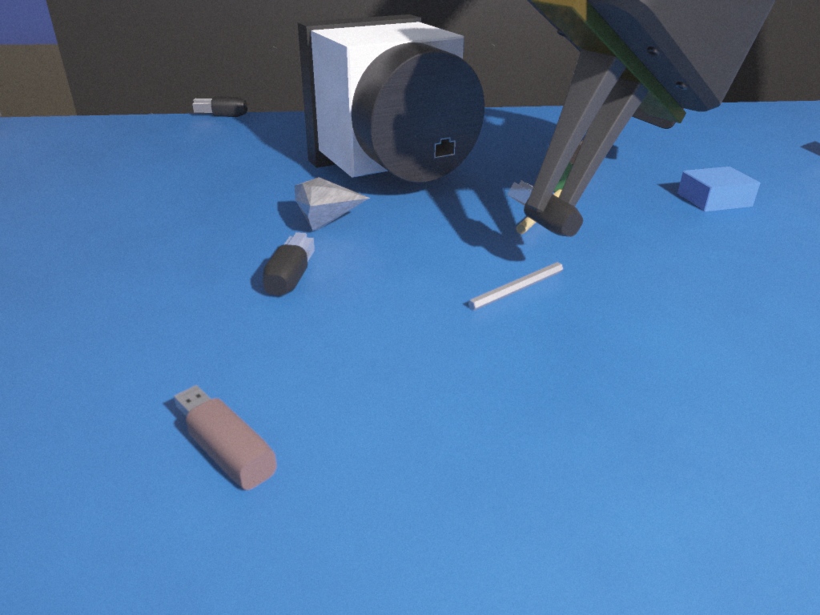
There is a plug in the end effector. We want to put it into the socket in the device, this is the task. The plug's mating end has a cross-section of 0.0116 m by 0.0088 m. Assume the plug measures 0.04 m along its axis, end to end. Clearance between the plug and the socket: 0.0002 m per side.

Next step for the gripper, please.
Turn the plug 31° counterclockwise, as seen from its rear end. Then push it straight in.
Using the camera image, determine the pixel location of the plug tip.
[518, 192]
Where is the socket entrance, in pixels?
[444, 149]
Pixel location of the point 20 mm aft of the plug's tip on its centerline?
[544, 208]
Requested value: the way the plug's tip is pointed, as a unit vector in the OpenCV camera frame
[-0.44, -0.48, 0.75]
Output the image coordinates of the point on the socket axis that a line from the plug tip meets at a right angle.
[518, 192]
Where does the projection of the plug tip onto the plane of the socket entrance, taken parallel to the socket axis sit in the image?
[444, 149]
